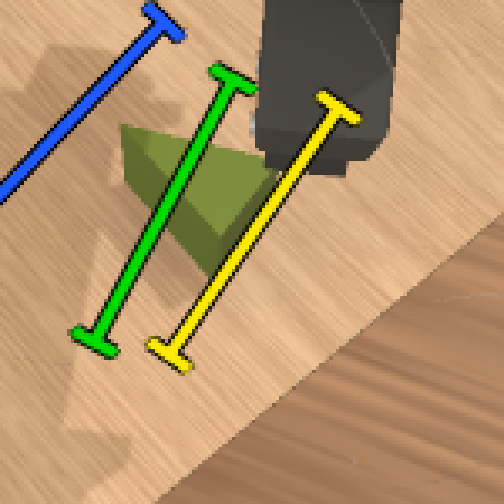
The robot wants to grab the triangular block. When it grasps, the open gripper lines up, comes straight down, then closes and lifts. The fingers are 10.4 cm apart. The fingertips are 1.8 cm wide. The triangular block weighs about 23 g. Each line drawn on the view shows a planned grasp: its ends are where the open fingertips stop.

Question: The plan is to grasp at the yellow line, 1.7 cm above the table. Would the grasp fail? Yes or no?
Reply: No
